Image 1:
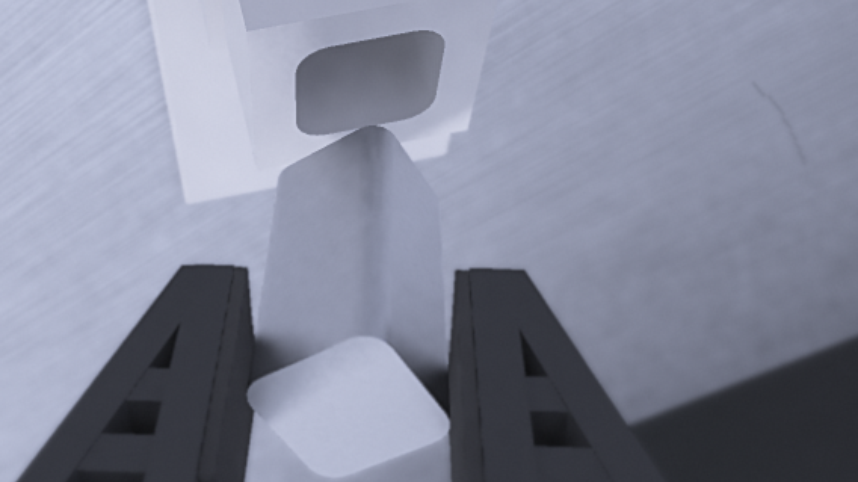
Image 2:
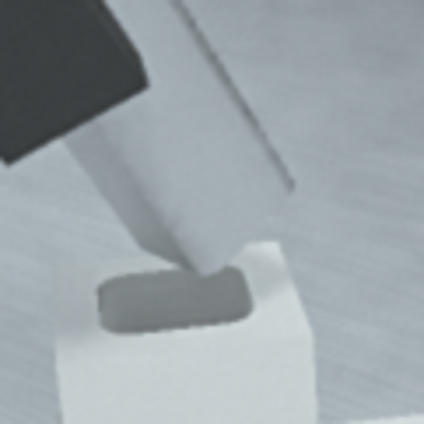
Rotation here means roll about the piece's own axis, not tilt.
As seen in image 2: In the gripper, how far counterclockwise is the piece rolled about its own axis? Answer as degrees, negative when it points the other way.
32
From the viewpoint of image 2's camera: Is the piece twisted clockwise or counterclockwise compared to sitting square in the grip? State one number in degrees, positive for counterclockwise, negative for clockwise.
32
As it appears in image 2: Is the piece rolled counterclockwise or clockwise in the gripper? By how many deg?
32° counterclockwise
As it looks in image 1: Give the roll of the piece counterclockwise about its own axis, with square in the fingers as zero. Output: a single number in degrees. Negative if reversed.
32
